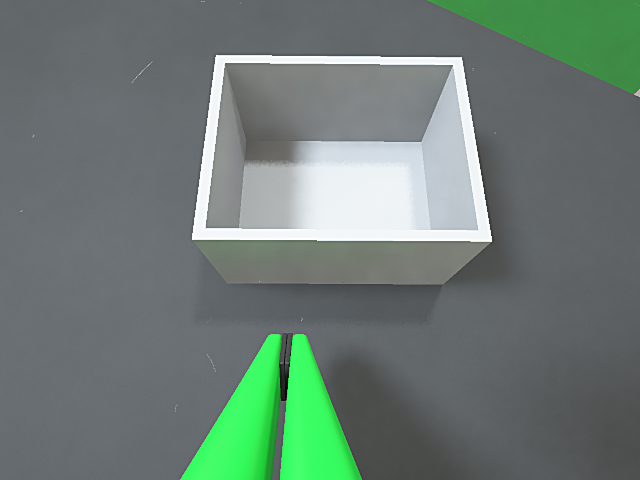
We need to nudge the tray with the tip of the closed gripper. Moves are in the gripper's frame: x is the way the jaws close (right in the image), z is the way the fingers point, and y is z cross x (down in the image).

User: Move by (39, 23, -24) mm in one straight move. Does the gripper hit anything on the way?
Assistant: No.

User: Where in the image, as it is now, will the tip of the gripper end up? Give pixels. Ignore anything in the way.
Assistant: (406, 459)

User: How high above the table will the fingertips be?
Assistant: 36 mm

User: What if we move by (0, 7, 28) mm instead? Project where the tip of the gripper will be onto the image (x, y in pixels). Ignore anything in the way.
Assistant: (293, 318)

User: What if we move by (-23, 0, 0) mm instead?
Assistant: (221, 350)

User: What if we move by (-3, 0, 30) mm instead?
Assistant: (287, 303)

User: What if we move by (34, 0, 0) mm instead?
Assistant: (385, 351)

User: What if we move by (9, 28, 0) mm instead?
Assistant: (314, 409)

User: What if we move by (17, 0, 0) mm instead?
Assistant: (337, 351)
